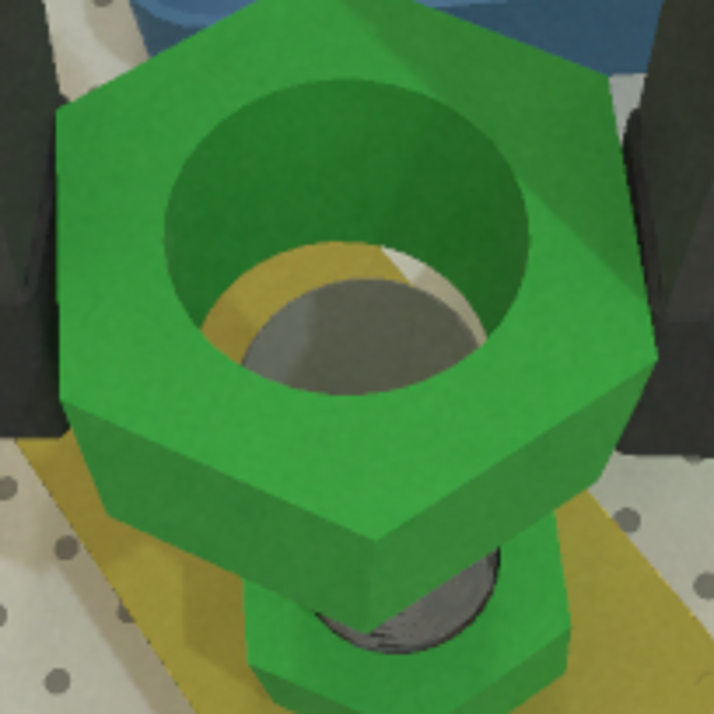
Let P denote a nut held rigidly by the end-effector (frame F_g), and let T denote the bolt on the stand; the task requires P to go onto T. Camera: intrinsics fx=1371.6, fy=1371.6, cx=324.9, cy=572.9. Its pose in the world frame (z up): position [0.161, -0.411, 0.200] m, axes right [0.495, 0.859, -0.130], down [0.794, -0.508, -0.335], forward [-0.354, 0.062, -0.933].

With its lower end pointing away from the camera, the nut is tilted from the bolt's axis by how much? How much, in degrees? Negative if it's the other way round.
2

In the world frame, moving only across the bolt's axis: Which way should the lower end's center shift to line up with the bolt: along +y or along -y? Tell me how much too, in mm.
2.6 mm +y

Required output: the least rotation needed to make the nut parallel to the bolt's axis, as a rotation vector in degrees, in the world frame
[6, -4, 0]

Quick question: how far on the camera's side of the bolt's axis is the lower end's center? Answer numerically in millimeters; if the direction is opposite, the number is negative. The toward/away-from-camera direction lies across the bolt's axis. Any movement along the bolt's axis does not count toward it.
4.9

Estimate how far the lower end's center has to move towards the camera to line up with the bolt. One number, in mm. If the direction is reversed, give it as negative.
-4.9

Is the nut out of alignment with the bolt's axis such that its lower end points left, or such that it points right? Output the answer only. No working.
left

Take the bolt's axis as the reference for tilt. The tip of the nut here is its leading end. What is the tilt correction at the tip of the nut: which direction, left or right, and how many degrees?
Right, 7°

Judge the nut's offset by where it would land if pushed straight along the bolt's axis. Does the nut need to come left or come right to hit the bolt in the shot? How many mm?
Right, 1.1 mm

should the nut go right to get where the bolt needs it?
yes

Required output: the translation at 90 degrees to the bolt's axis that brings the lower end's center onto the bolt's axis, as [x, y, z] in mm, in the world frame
[-4.3, 2.6, 0.0]

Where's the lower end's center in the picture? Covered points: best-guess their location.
(342, 372)

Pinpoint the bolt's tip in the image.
(358, 385)

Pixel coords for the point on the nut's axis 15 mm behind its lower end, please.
(345, 273)

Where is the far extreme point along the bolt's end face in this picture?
(334, 284)

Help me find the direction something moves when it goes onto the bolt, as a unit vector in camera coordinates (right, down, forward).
[0.13, 0.33, 0.93]

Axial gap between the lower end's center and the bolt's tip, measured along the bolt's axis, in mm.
11.9 mm

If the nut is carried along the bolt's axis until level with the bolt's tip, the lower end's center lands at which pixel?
(358, 436)

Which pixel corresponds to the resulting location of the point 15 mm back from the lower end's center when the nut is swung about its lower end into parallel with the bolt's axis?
(317, 272)

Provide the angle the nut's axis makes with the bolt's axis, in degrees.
8
